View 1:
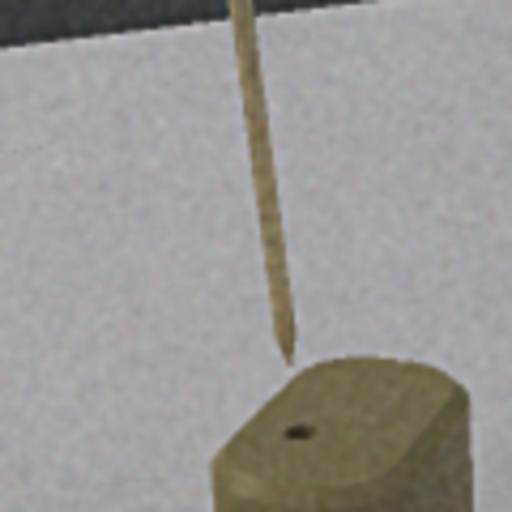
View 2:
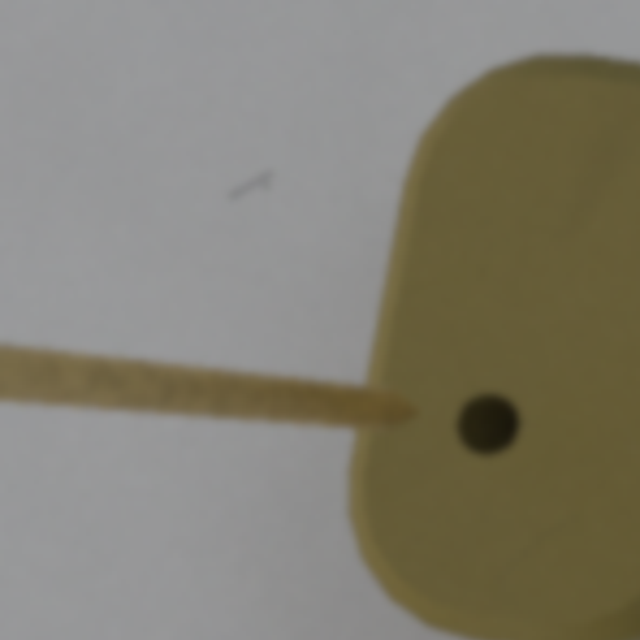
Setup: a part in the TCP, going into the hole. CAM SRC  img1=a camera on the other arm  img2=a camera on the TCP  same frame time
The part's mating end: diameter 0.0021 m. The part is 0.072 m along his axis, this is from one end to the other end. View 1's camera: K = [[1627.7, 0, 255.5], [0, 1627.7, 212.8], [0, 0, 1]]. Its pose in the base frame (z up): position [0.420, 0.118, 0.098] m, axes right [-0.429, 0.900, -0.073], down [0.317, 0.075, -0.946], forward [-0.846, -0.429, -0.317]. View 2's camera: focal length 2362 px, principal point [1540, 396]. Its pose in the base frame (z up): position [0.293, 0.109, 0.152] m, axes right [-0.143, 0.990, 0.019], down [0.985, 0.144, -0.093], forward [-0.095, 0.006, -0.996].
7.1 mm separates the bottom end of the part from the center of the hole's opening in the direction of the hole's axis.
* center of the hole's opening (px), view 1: [300, 432]
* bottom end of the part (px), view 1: [289, 365]
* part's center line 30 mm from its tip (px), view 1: [249, 67]
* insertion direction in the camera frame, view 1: [0.07, 0.95, 0.32]
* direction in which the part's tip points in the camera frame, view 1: [0.13, 0.93, 0.34]
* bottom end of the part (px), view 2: [415, 412]
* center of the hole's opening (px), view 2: [488, 424]
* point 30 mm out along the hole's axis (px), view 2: [169, 363]
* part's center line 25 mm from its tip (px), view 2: [94, 381]
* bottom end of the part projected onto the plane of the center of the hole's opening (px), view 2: [476, 424]
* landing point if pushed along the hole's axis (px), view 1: [294, 431]

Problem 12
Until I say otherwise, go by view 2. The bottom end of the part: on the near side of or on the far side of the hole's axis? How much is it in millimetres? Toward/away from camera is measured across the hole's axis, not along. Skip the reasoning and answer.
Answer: far side, 0.6 mm

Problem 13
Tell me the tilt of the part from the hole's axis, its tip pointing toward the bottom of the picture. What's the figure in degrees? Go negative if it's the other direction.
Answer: -3

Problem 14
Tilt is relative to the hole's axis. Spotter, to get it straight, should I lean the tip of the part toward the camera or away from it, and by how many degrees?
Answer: Away from the camera, 2°

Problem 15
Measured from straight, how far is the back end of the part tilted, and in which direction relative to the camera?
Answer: 2°, away from the camera
